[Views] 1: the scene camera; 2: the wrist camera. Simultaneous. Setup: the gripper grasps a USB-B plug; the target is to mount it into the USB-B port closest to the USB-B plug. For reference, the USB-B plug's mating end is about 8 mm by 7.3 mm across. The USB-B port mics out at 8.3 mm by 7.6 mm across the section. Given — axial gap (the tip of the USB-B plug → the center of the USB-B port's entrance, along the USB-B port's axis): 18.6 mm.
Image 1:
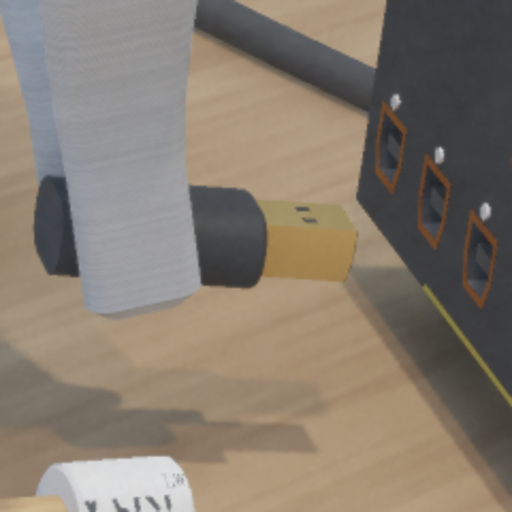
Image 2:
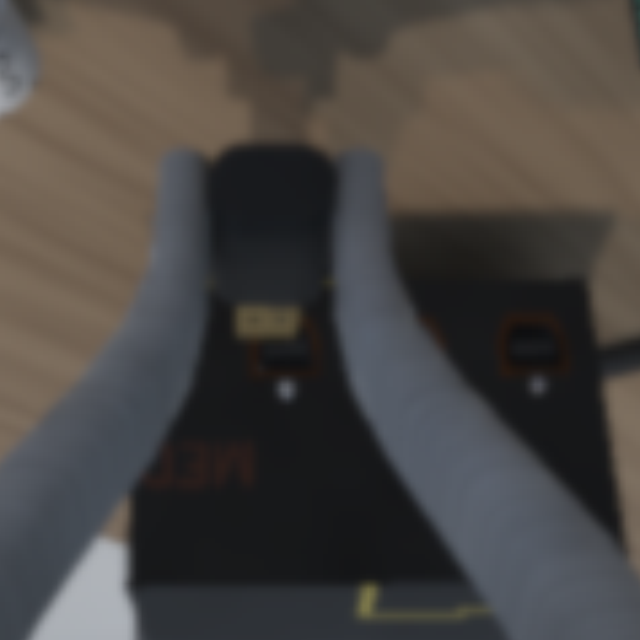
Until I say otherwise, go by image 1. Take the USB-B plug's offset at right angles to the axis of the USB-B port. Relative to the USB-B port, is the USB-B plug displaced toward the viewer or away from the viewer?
Toward the viewer

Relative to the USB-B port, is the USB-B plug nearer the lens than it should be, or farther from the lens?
Nearer

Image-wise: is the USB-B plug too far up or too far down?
Too far up

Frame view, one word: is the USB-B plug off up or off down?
up

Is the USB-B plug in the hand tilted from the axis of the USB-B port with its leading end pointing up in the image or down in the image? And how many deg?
3° down

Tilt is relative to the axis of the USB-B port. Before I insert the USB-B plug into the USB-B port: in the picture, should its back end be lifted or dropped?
Dropped
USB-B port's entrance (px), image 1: (478, 261)
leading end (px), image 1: (345, 245)
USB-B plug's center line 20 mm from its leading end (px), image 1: (187, 234)
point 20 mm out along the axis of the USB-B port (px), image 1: (324, 258)
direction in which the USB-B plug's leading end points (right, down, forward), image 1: [0.96, 0.07, 0.25]
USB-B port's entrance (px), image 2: (285, 347)
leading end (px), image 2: (266, 311)
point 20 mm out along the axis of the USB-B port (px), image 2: (286, 287)
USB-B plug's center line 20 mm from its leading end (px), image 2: (269, 247)
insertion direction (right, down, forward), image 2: [0.00, 0.51, 0.86]
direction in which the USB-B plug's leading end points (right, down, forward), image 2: [-0.03, 0.48, 0.88]
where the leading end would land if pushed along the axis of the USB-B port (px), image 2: (267, 365)
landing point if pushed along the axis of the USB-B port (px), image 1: (489, 248)

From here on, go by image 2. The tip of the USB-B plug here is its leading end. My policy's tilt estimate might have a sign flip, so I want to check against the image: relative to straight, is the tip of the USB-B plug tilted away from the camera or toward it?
The tip is tilted away from the camera.

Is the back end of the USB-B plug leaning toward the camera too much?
Yes

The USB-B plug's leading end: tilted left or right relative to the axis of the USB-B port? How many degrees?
2° left
